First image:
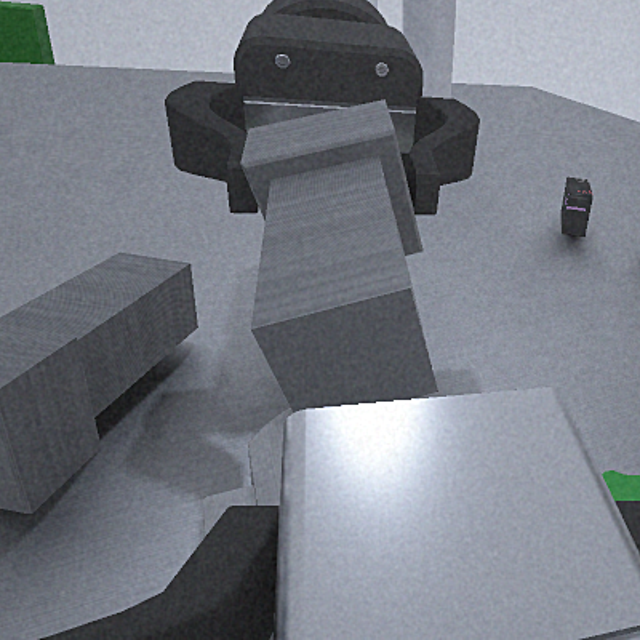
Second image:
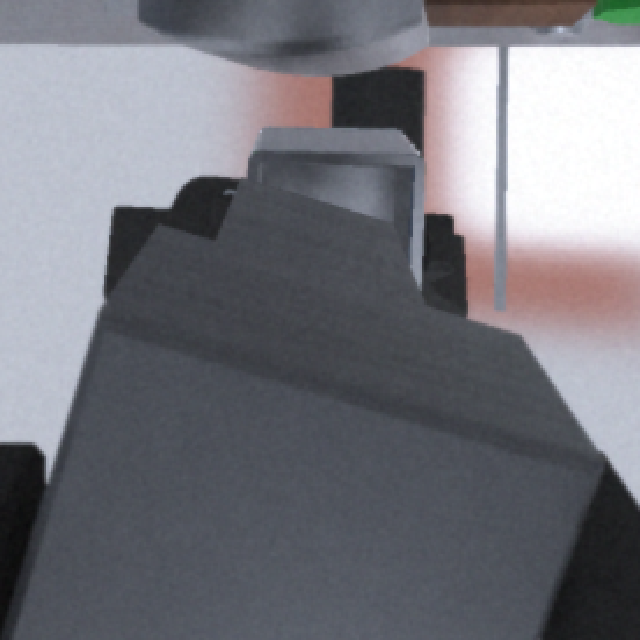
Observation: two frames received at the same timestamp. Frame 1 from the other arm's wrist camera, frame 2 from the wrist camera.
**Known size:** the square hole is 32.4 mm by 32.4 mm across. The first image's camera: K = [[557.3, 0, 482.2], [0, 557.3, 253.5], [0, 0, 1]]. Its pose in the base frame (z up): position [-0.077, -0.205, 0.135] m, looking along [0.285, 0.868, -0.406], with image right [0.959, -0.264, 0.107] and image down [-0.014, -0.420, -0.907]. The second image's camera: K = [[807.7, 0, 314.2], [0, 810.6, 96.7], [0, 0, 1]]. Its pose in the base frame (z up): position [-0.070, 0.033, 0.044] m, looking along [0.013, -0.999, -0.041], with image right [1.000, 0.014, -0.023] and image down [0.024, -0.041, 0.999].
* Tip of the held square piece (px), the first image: [353, 363]
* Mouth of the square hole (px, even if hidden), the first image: [422, 484]
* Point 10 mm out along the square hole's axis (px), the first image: [413, 431]
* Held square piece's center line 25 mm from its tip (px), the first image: [346, 286]
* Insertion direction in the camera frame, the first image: [0.25, 0.54, -0.80]
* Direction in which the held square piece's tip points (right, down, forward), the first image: [0.25, 0.54, -0.80]
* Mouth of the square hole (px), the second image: [334, 239]
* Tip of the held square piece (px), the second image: [293, 273]
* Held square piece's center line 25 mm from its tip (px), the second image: [290, 326]
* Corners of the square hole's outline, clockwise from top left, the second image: [261, 163], [412, 167], [406, 313], [258, 310]
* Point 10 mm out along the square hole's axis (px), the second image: [336, 253]
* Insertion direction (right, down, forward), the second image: [-0.01, -0.10, 0.99]
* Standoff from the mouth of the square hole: 29.0 mm
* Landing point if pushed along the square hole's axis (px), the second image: [295, 230]
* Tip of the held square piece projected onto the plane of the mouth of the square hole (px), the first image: [364, 499]
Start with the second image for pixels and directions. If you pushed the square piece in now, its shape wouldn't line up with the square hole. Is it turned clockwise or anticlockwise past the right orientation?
It's turned clockwise past it.
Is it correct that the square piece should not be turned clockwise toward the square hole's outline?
Yes
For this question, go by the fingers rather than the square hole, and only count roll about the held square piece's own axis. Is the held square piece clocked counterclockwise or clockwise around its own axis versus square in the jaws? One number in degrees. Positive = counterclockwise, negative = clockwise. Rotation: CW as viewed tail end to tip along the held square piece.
-16
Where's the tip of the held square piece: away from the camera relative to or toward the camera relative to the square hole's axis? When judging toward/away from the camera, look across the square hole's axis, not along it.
Toward
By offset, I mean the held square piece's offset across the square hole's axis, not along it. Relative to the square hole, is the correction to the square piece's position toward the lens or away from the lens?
Away from the lens
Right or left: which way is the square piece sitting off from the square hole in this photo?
left
